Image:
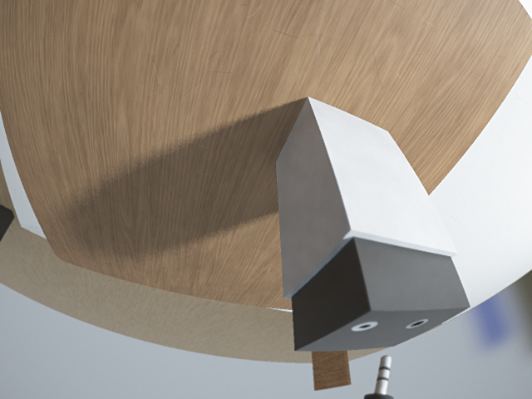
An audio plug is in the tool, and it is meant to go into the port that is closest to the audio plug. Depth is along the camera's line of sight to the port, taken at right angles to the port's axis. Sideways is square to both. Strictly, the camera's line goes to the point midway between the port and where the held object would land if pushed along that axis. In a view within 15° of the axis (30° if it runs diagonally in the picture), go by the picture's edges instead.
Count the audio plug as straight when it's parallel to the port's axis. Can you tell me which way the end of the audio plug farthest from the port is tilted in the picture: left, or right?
Left
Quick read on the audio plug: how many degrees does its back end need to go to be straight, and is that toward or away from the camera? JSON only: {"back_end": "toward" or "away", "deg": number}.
{"back_end": "away", "deg": 19}
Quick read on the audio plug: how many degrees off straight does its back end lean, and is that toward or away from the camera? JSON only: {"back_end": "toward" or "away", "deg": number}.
{"back_end": "toward", "deg": 19}
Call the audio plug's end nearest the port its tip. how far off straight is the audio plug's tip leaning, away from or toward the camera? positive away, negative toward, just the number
+19°
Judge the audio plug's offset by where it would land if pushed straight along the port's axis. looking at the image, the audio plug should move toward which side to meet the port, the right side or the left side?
the left side
